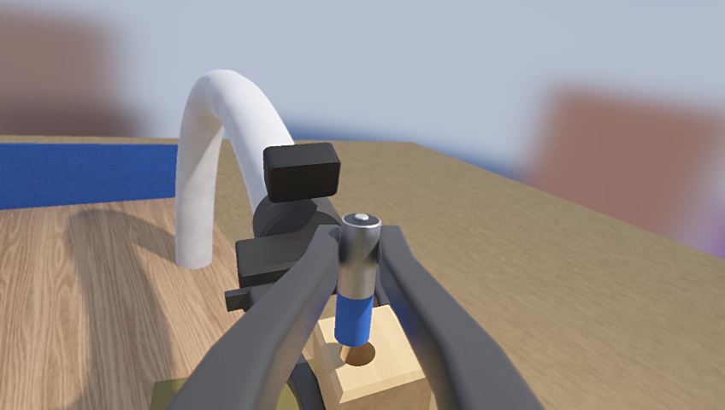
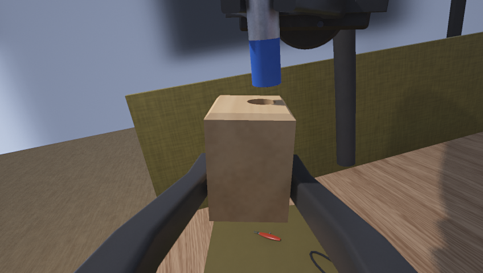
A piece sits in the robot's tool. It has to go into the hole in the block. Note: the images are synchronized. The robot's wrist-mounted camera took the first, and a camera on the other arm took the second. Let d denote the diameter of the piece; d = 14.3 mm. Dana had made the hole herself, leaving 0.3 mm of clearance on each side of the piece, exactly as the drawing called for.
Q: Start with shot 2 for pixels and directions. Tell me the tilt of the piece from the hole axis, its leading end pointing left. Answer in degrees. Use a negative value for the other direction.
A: -5
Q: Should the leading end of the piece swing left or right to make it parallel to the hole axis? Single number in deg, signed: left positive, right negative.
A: 5
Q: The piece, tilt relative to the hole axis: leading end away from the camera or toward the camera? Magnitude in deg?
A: 5° away
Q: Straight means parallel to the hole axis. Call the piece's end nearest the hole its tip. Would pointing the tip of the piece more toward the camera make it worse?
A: No
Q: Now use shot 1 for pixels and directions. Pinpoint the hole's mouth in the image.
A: (357, 352)
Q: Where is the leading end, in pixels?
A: (351, 335)
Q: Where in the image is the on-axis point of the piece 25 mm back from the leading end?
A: (356, 280)
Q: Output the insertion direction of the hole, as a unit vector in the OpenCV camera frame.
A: [-0.02, 0.91, 0.41]
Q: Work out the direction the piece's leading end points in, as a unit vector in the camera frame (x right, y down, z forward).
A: [-0.08, 0.95, 0.31]
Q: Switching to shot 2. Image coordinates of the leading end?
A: (266, 84)
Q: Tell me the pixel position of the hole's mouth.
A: (261, 101)
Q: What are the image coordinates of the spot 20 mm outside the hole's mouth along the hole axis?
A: (262, 60)
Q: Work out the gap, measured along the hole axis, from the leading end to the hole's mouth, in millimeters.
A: 9.0
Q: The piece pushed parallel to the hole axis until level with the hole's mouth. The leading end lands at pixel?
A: (266, 101)
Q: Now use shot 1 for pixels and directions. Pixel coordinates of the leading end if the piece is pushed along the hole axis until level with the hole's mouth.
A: (351, 352)
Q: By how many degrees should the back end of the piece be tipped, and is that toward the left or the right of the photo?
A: 4°, toward the left.
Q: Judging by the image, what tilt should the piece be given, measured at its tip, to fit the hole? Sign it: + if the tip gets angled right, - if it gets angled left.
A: 4°
